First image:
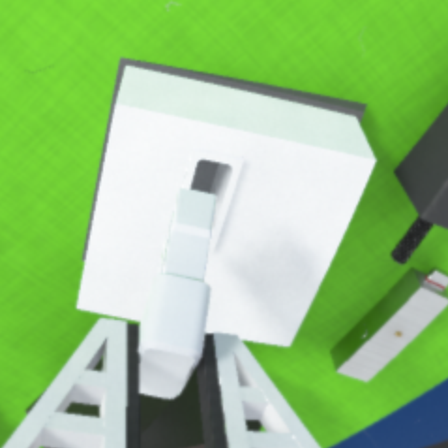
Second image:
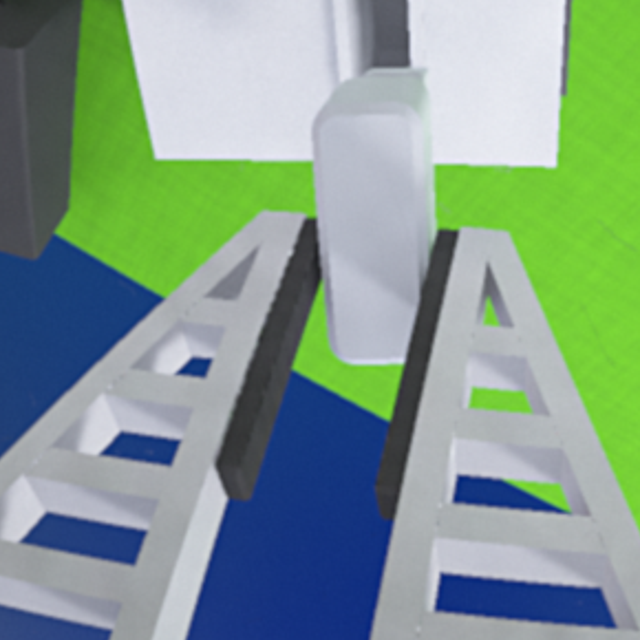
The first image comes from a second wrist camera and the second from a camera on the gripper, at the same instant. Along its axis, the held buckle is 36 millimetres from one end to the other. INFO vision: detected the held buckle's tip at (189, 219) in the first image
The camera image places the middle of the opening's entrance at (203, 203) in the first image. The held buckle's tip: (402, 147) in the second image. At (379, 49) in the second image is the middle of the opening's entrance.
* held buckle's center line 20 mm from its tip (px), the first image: (174, 300)
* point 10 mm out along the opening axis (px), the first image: (203, 228)
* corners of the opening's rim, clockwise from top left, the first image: (198, 157), (234, 165), (208, 245), (175, 238)
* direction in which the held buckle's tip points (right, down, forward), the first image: [0.19, -0.74, 0.65]
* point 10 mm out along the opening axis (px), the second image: (369, 86)
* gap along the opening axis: 15.8 mm
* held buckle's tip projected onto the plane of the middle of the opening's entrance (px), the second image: (415, 84)
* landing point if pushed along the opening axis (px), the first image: (190, 180)
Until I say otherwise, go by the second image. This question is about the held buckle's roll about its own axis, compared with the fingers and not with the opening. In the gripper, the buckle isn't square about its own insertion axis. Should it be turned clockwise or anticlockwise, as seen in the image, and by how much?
clockwise, 4°
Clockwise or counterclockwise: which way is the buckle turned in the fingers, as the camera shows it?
counterclockwise
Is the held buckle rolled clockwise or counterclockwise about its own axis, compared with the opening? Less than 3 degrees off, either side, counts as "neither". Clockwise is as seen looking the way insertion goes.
neither
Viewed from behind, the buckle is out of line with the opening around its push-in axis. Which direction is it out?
Counterclockwise
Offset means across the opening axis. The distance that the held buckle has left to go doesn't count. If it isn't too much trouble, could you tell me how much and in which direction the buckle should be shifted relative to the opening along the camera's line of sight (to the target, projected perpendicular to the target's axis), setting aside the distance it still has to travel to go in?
4.4 mm toward the camera
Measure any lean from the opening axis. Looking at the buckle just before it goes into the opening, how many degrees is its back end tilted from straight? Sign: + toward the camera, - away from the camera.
+20°
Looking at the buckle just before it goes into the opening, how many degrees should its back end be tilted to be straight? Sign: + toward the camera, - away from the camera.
-20°
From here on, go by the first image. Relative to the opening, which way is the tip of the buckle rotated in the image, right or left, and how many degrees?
Right, 7 degrees
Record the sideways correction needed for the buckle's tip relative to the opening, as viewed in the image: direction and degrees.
Left, 7°
